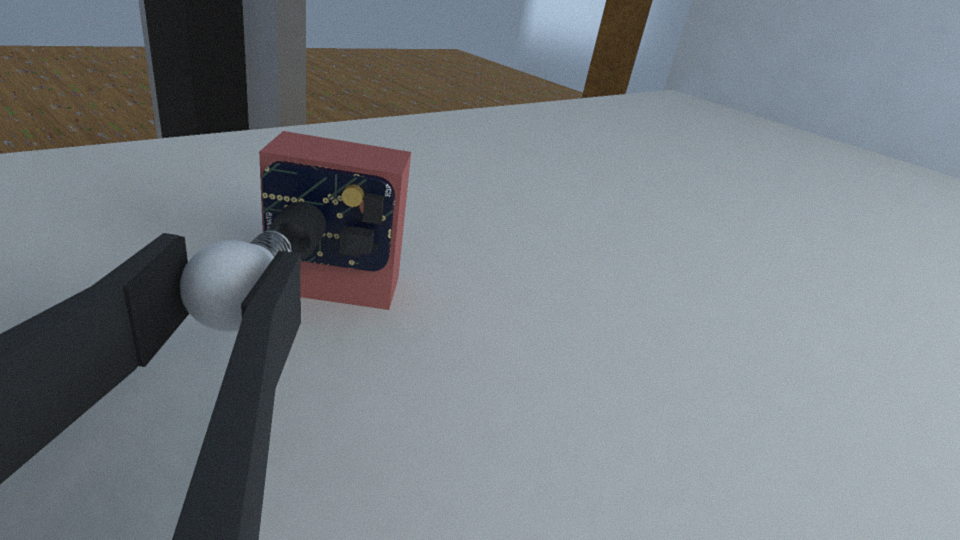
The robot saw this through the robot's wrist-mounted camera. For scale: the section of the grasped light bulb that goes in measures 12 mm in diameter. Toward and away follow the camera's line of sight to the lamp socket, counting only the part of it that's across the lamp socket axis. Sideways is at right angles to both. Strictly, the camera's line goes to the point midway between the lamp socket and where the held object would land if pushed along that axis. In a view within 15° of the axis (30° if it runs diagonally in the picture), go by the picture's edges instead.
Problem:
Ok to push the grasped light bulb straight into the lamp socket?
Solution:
Not yet. Tilt the grasped light bulb's rear end 6° to the right, pivoting on its leading end. Move the grasped light bulb 3.1 mm to the right. Then push it straight in.
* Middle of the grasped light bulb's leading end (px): [274, 246]
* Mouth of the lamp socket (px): [291, 239]
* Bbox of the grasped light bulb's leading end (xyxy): [257, 230, 291, 262]
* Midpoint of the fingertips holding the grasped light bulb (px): [235, 280]
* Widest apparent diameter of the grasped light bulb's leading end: 37 px
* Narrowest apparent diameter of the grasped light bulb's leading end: 29 px
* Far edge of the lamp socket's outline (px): [283, 251]
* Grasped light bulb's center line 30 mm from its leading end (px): [226, 291]
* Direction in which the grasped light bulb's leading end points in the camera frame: [0.10, -0.44, 0.89]
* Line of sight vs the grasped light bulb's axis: 36°
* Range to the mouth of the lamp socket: 19.6 cm
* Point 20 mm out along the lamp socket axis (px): [271, 268]
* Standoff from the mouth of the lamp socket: 8.7 mm
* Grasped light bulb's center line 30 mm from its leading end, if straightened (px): [237, 297]
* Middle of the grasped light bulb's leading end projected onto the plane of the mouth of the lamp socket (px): [283, 234]
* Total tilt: 6°
